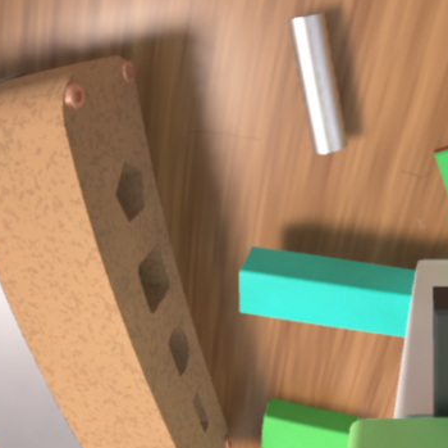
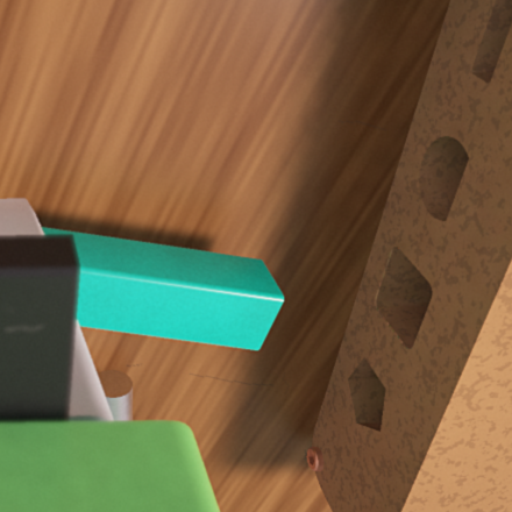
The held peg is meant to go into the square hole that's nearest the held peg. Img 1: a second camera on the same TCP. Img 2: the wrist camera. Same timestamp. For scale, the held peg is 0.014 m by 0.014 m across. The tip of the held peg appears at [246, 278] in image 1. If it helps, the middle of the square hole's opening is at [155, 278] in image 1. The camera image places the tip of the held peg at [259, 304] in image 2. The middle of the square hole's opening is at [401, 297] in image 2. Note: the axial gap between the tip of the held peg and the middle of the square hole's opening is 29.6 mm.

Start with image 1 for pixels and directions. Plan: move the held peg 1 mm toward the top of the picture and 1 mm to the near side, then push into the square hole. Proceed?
No. That move goes the wrong way. Swing the held peg's tail end 10° toward the top of the picture and 6° to the near side, pivoting on its tip. Move the held peg 1 mm toward the top of the picture and 1 mm to the far side. Then guide it straight in.
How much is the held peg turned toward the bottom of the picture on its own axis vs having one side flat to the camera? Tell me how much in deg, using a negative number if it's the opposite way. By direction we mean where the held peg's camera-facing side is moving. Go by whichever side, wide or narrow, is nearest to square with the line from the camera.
+34
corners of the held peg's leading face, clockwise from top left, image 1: [253, 244], [252, 286], [239, 313], [239, 270]
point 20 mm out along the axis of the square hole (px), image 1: [216, 276]
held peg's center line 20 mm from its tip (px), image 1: [316, 289]
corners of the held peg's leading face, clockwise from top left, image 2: [260, 257], [285, 298], [257, 352], [236, 309]
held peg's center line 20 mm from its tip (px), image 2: [165, 290]
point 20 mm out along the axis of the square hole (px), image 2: [303, 299]
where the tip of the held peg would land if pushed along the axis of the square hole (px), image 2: [405, 301]
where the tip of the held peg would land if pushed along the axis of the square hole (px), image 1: [153, 280]
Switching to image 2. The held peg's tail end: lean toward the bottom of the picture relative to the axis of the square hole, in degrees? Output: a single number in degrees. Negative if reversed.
-9
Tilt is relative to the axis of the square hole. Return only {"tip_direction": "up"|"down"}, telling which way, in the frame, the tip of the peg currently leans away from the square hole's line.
{"tip_direction": "down"}
